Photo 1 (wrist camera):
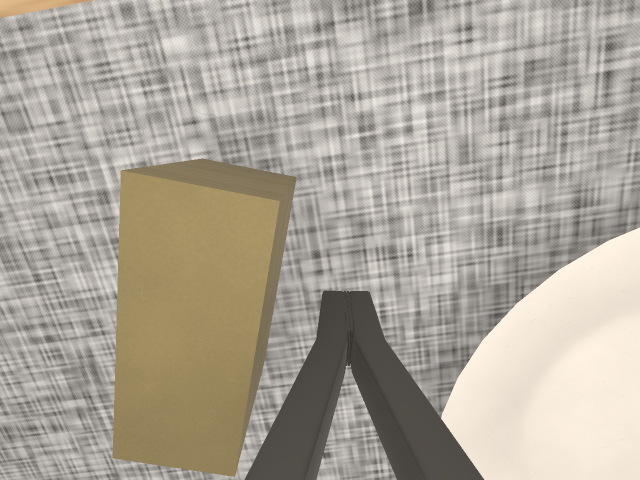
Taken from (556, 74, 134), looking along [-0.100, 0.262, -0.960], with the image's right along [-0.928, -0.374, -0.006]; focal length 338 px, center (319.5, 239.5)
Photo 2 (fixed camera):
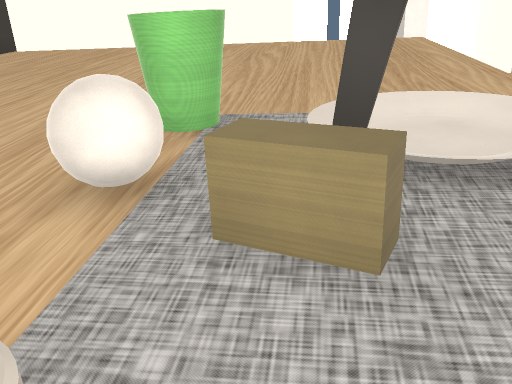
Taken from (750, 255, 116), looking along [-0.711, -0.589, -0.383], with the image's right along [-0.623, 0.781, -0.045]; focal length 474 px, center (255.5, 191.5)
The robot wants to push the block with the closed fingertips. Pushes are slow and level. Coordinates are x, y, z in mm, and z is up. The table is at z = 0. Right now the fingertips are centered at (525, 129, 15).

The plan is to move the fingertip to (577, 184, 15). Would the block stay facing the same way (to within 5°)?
No.

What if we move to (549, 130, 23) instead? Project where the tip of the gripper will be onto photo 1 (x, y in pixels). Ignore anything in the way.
(282, 298)

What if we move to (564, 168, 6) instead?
(224, 344)
